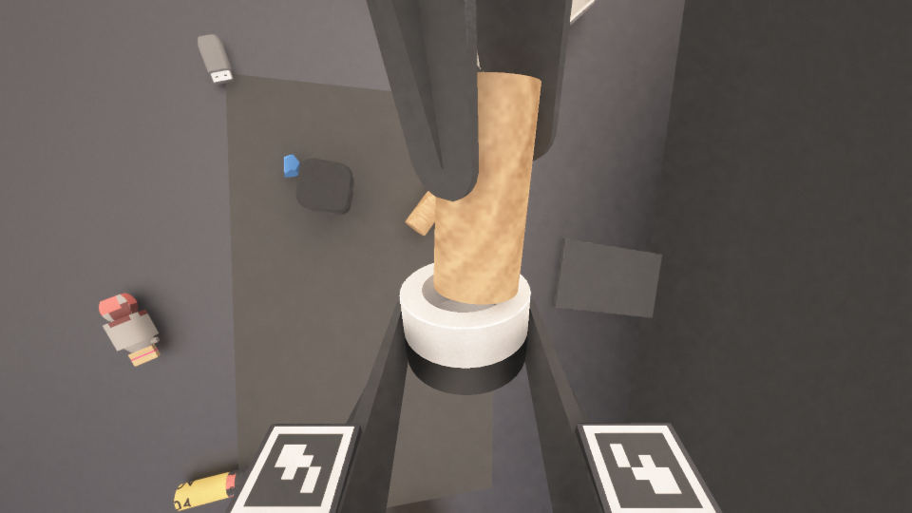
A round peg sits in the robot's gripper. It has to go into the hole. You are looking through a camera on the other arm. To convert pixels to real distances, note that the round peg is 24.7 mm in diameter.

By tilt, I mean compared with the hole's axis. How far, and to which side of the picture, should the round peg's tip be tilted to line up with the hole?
4° to the right

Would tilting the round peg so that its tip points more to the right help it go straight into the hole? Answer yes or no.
yes

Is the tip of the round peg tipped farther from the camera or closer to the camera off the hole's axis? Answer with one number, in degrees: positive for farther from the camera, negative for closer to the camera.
-8

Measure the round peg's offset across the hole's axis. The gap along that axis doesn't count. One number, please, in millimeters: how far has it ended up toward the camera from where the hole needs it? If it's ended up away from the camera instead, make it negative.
+2.6 mm

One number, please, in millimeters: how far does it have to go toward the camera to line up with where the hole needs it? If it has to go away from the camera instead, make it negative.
-2.6 mm
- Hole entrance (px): (464, 287)
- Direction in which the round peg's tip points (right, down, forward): [-0.04, 0.94, 0.33]
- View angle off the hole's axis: 58°
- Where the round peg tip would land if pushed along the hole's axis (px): (475, 291)
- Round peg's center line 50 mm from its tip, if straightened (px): (473, 98)
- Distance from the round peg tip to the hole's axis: 4.2 mm
